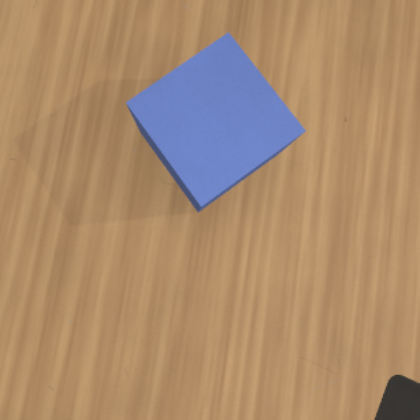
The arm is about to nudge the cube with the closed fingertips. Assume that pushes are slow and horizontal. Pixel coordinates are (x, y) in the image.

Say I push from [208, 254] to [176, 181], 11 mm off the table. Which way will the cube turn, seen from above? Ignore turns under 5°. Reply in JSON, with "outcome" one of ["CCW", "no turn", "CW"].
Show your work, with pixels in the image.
In the image, it goes mostly up.
The center of mass is at [211, 131]. Projected to the push's height, it's at [210, 138].
The push's line passes left of the center of mass.
Pushing up, left of the center of mass, turns it clockwise.
Answer: {"outcome": "CW"}
